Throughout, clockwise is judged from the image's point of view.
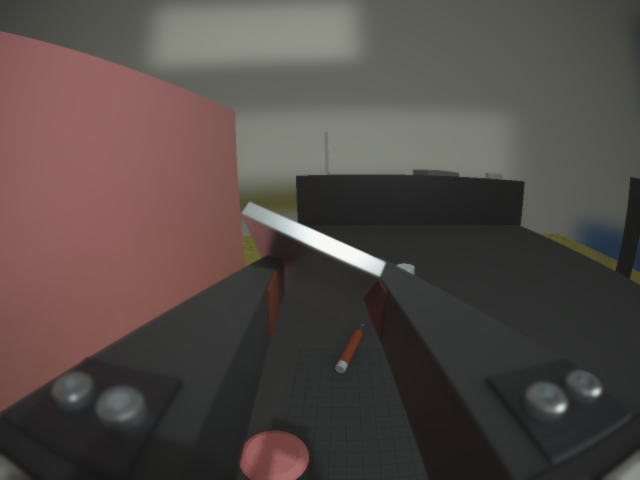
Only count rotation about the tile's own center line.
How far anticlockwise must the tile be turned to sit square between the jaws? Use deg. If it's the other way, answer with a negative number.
25
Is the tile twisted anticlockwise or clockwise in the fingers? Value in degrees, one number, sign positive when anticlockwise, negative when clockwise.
-25
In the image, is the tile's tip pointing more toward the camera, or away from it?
away
